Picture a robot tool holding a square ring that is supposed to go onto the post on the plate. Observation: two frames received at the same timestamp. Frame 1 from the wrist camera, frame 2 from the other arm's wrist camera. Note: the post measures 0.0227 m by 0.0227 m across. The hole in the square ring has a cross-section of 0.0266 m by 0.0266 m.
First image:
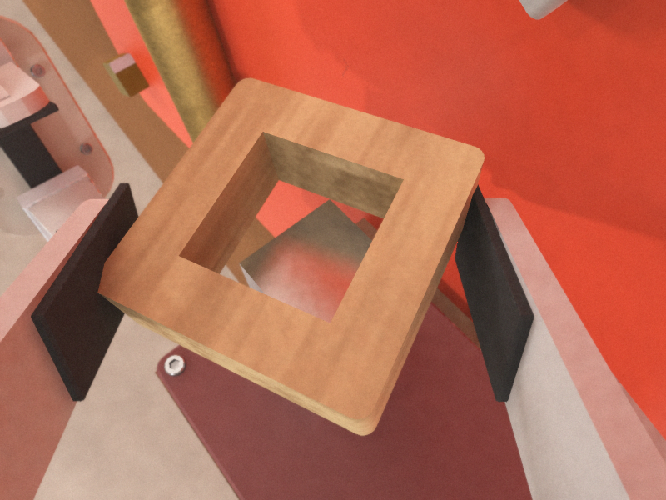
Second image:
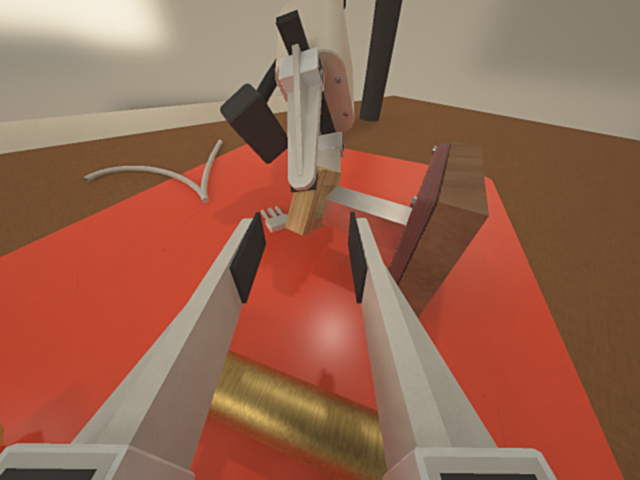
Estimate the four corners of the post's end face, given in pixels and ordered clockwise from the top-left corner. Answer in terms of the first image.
[239, 263], [329, 198], [406, 273], [311, 349]
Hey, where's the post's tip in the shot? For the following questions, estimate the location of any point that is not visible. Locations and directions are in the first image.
[321, 268]
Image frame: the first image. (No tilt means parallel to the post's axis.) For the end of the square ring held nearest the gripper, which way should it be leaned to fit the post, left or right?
right
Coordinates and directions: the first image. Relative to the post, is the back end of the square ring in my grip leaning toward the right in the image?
No
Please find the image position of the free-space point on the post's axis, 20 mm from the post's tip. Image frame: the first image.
[313, 210]
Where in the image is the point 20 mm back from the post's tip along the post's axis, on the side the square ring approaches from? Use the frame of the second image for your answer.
[307, 197]
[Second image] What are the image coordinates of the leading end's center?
[323, 202]
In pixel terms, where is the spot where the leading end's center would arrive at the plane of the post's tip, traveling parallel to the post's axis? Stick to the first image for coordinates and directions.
[308, 269]
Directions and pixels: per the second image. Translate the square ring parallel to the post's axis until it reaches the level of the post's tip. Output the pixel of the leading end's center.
[329, 203]
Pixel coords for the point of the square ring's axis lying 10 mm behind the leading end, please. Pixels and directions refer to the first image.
[297, 231]
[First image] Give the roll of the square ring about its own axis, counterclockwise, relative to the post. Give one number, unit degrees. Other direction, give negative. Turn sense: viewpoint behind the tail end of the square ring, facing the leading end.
24
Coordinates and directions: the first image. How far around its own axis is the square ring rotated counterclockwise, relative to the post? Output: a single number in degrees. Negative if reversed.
24
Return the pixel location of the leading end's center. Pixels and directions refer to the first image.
[306, 258]
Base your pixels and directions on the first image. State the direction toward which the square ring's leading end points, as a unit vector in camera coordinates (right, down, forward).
[0.10, 0.46, 0.88]
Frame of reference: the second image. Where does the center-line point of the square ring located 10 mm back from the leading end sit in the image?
[312, 197]
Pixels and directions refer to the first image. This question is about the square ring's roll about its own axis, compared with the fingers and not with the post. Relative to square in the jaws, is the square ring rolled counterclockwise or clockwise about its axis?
clockwise
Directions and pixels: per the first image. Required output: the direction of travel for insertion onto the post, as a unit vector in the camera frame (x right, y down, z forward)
[0.04, 0.49, 0.87]
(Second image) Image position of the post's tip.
[329, 205]
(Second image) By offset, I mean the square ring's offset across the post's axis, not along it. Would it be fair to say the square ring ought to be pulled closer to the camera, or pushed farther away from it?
pushed
